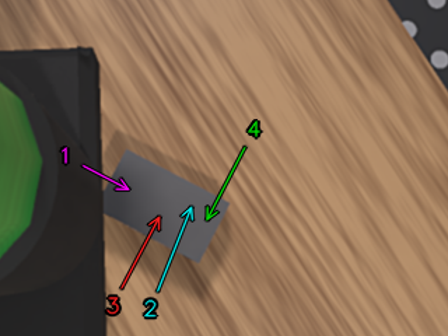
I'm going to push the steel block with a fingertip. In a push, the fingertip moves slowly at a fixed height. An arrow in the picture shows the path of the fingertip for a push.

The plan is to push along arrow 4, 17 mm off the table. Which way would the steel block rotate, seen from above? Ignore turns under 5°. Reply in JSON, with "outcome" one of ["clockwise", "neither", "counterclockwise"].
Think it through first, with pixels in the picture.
The push goes from (245, 147) to (207, 219).
In the picture, it goes mostly down.
The center of mass is at (163, 207).
The push's line passes right of the center of mass.
Pushing down, right of the center of mass, turns it clockwise.
Answer: {"outcome": "clockwise"}
